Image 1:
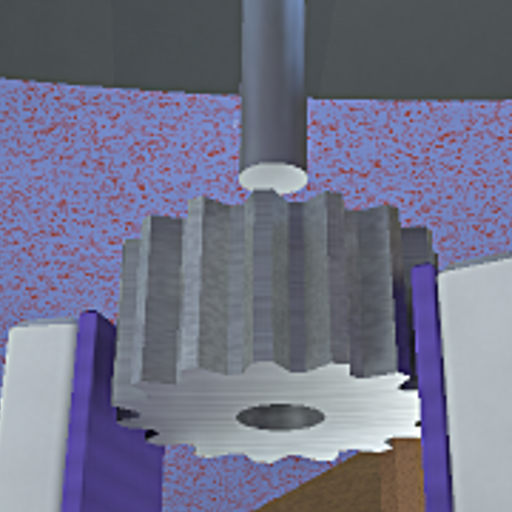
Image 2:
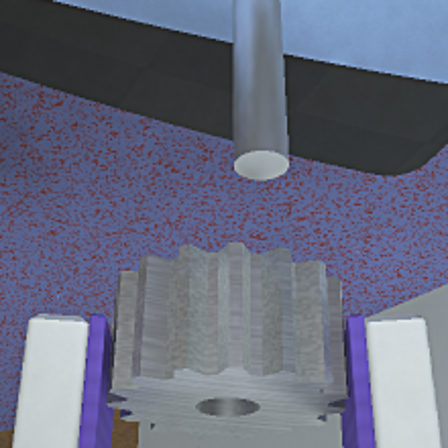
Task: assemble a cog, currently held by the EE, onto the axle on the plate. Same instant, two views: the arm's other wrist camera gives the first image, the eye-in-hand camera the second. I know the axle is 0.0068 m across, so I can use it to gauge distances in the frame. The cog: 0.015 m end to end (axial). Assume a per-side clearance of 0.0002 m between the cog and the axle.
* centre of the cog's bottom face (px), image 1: [279, 259]
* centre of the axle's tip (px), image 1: [273, 179]
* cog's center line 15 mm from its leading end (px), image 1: [280, 413]
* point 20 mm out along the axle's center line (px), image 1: [272, 360]
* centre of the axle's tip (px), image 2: [261, 165]
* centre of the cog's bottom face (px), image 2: [228, 293]
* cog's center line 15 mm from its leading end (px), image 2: [227, 404]
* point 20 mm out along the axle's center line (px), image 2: [265, 309]
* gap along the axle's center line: 14 mm
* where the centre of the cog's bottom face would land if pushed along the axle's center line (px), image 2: [228, 201]
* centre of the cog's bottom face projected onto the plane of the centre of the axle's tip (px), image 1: [279, 131]
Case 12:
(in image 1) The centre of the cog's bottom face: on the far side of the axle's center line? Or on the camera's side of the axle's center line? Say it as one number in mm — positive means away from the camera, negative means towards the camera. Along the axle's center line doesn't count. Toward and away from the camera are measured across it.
-10
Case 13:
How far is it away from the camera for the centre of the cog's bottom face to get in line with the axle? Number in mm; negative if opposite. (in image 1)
10
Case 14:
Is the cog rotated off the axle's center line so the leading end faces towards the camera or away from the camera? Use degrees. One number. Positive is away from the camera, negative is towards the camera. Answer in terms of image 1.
0
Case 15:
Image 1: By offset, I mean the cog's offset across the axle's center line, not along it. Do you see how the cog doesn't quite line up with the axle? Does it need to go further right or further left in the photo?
It needs to go further left.
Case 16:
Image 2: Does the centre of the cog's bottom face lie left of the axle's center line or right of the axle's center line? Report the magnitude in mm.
left, 4 mm
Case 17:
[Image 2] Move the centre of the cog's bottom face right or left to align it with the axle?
right
